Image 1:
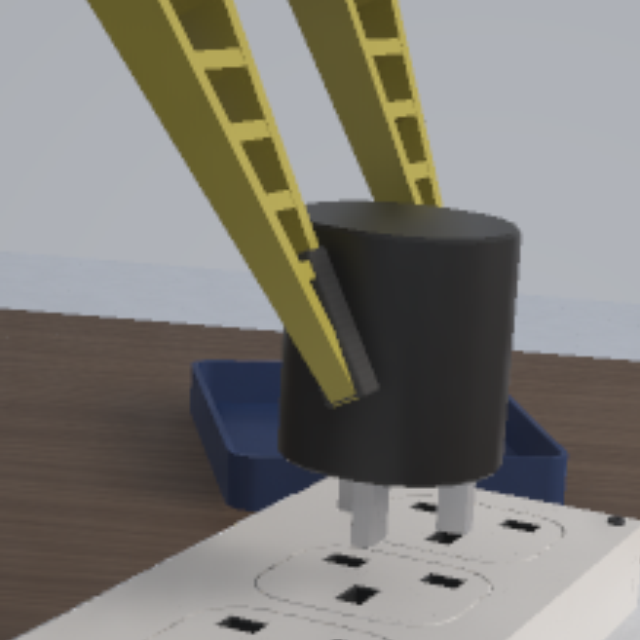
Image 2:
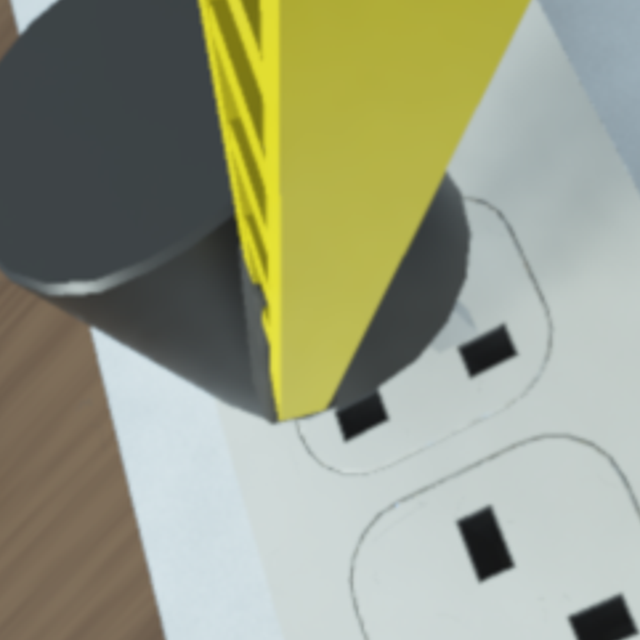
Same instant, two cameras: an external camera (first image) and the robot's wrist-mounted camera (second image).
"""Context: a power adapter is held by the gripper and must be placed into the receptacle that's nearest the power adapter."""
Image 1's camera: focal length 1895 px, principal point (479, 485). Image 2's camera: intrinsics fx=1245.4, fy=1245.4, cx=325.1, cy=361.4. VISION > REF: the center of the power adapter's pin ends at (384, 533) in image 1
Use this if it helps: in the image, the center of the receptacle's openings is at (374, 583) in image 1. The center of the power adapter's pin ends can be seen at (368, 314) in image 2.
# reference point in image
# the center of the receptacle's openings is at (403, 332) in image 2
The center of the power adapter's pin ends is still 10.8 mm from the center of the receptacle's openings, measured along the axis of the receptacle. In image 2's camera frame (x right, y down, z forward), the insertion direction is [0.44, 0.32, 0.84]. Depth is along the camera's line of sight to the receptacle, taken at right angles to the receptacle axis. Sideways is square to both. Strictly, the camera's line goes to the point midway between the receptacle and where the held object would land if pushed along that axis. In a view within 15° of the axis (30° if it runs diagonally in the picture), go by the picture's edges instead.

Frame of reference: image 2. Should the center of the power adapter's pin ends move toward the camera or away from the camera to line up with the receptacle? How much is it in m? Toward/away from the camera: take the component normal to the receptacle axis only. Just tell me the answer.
Toward, 0.0001 m
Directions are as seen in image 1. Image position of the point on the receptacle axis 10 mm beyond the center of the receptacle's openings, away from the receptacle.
(377, 536)
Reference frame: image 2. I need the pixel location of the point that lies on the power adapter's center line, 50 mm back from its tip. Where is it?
(188, 160)
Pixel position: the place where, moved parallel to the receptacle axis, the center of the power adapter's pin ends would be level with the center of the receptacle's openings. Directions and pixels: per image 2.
(397, 338)
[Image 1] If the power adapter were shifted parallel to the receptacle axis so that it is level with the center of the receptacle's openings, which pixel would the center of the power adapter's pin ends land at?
(381, 584)
